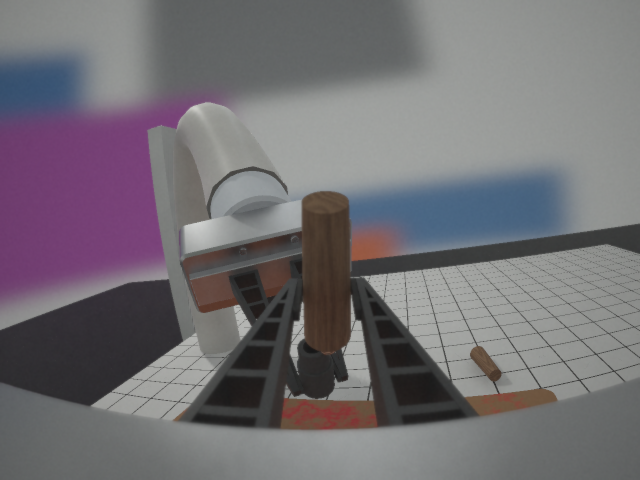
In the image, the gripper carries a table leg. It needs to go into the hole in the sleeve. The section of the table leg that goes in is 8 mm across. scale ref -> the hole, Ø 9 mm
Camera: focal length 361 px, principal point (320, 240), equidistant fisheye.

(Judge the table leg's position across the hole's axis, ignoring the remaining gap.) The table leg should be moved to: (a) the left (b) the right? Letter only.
a
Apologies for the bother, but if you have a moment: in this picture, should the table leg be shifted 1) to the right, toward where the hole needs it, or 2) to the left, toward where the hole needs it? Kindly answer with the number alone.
2
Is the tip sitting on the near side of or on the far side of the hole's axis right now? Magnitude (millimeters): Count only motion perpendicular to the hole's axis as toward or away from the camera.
2.9 mm to the near side
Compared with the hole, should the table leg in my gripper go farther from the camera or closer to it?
It should go farther from the camera.
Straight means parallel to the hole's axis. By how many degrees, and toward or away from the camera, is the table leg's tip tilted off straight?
5 degrees, away from the camera.
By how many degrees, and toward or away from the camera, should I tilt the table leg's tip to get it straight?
5 degrees, toward the camera.
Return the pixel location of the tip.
(327, 348)
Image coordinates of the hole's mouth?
(312, 346)
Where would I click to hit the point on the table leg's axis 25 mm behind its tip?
(327, 309)
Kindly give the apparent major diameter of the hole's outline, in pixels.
20
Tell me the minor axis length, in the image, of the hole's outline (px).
14
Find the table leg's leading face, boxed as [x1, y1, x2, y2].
[319, 341, 336, 354]
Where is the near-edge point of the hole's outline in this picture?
(313, 353)
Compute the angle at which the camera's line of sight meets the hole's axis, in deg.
43
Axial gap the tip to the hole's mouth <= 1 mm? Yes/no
Yes
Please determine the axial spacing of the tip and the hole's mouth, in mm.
0.8
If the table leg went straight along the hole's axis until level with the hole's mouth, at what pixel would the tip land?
(327, 349)
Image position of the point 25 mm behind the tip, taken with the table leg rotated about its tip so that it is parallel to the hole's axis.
(324, 306)
